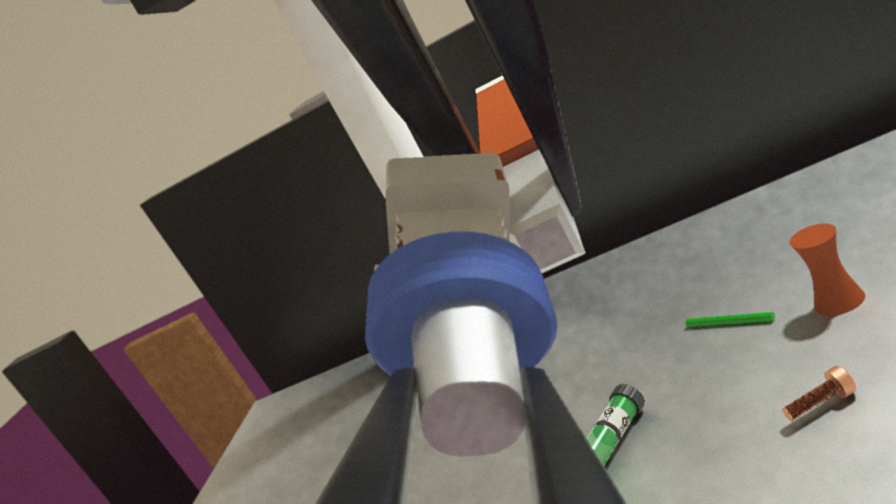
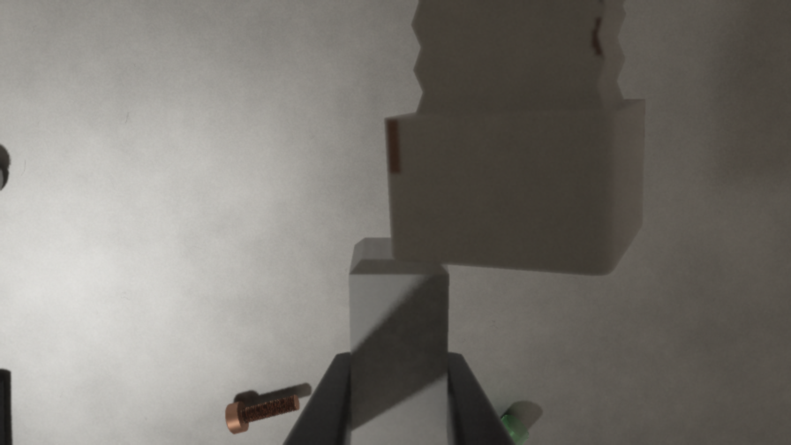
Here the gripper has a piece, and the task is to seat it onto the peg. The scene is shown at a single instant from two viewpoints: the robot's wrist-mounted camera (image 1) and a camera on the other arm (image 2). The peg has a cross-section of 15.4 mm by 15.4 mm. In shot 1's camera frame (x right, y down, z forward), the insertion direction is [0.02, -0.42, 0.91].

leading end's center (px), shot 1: (445, 207)
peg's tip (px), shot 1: (545, 244)
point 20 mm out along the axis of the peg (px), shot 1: (553, 281)
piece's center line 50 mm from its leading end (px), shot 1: (459, 319)
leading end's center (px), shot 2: (523, 241)
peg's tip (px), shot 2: (398, 247)
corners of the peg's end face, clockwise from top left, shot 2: (364, 237), (432, 237), (436, 258), (361, 258)
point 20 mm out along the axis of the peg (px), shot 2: (398, 124)
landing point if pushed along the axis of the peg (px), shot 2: (520, 301)
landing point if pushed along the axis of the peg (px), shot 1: (445, 195)
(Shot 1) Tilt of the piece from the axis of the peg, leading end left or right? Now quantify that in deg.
left, 4°
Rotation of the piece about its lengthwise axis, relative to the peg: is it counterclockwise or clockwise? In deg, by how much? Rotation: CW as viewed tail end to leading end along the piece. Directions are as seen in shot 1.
clockwise, 26°
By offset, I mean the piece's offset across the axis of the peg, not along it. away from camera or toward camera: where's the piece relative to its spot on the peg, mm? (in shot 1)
toward camera, 16 mm
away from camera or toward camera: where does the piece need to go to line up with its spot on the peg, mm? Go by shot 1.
away from camera, 16 mm
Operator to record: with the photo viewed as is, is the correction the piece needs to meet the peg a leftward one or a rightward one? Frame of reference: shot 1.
Rightward
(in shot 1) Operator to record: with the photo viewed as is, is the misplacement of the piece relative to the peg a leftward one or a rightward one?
Leftward
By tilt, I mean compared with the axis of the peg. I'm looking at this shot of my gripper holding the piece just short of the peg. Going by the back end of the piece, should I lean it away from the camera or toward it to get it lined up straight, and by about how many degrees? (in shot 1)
Toward the camera, 2°
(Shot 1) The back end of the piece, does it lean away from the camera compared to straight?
Yes
